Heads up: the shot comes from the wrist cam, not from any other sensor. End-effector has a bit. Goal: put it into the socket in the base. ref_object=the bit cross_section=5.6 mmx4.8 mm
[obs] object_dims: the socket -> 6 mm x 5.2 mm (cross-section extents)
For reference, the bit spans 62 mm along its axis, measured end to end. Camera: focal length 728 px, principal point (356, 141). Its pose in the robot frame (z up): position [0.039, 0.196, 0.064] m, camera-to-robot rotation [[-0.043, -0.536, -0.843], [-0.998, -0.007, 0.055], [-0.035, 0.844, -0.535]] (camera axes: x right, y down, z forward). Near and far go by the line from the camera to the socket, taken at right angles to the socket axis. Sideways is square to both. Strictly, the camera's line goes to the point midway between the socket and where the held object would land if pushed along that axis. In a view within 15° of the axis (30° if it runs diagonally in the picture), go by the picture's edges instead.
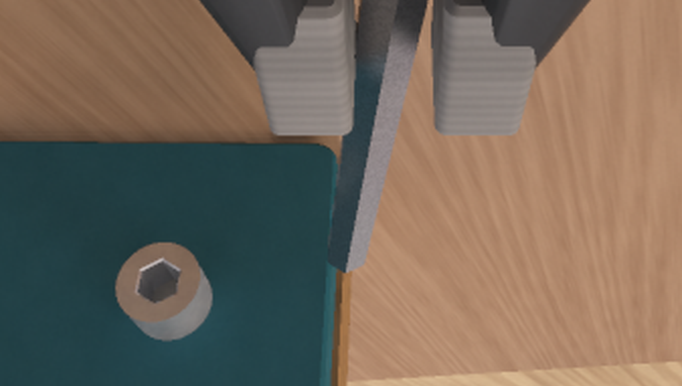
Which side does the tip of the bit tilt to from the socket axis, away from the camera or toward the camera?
away
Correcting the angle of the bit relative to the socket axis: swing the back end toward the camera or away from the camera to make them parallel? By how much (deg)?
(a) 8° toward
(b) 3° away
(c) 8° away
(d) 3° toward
b
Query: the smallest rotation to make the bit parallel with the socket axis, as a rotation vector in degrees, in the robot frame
[0, 0, 7]
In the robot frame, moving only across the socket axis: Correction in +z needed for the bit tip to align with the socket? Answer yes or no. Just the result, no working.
yes
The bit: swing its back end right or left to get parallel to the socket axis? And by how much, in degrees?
left, 7°
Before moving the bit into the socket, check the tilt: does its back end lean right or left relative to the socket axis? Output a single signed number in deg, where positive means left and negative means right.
-7
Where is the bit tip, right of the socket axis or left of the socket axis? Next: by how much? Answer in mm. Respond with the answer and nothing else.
right, 23.8 mm
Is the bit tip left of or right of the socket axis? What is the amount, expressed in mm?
right, 23.8 mm
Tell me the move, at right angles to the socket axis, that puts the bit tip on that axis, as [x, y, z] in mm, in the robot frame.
[0.0, 25.2, 3.3]
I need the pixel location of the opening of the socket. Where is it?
(158, 281)
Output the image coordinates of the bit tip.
(346, 254)
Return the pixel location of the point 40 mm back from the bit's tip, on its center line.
(380, 67)
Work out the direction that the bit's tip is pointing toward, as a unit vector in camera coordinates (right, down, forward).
[-0.09, 0.53, 0.84]
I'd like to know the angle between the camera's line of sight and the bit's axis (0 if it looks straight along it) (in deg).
24°
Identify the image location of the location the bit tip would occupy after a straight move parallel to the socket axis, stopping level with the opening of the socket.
(346, 261)
